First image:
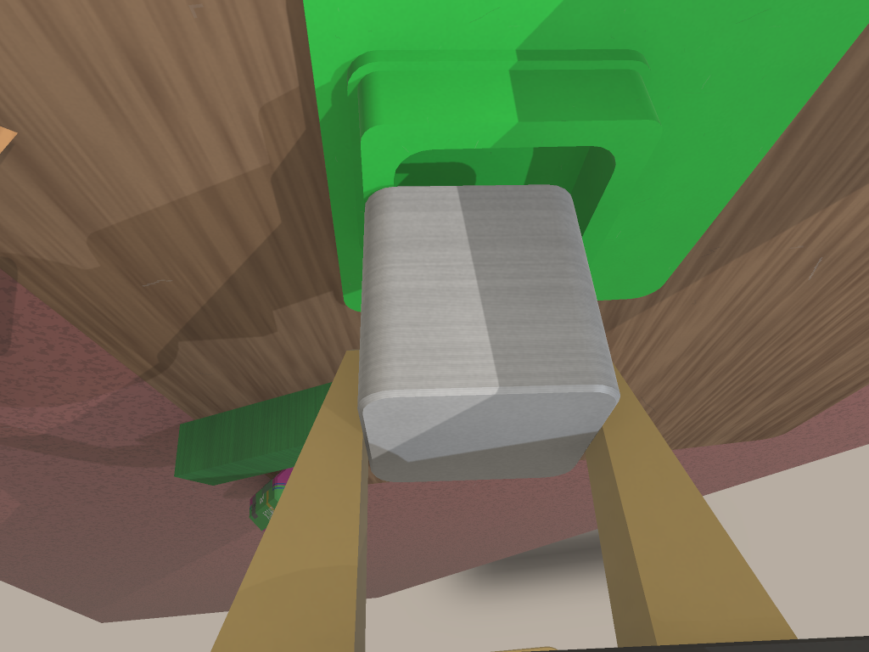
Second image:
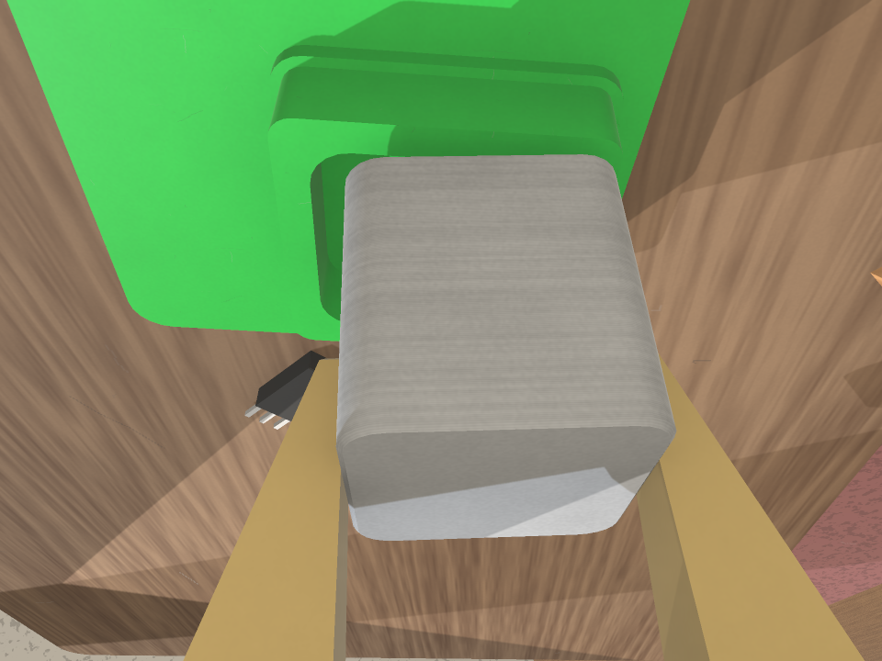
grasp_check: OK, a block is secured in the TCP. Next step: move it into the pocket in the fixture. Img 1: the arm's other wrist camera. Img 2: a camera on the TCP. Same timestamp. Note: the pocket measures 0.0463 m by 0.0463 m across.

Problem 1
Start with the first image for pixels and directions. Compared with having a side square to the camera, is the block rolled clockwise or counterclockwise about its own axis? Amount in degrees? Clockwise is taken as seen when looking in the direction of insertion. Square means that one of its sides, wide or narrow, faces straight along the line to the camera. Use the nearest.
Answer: 7° clockwise
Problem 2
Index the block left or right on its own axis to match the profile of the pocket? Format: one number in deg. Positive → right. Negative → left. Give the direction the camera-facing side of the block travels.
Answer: 2
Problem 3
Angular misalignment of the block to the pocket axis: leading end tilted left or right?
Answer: right
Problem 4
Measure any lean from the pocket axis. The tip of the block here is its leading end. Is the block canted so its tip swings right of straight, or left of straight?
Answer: Right
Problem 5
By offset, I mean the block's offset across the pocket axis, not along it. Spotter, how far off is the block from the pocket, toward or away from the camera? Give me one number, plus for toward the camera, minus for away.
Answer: -5 mm
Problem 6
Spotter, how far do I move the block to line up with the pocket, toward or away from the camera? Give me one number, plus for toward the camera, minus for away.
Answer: +5 mm
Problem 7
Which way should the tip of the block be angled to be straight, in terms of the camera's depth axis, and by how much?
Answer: Toward the camera, 6°
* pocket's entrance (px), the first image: (493, 223)
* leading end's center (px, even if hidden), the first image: (464, 253)
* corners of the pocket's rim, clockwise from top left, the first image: (394, 150), (626, 145), (563, 274), (392, 283)
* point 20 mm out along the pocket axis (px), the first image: (508, 297)
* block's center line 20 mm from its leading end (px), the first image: (470, 324)
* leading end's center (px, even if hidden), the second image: (474, 242)
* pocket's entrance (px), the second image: (436, 254)
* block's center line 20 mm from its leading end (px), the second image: (482, 334)
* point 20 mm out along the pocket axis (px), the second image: (434, 337)
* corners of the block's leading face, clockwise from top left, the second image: (347, 157), (616, 154), (570, 306), (364, 311)
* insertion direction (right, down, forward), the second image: [0.02, -0.79, 0.62]
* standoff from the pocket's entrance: 3 mm
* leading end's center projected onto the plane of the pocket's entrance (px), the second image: (474, 230)
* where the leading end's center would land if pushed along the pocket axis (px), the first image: (462, 243)
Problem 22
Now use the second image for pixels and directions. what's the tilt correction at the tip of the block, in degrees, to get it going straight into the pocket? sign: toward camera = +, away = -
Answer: -5°
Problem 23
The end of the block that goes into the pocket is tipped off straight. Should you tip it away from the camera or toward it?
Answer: away
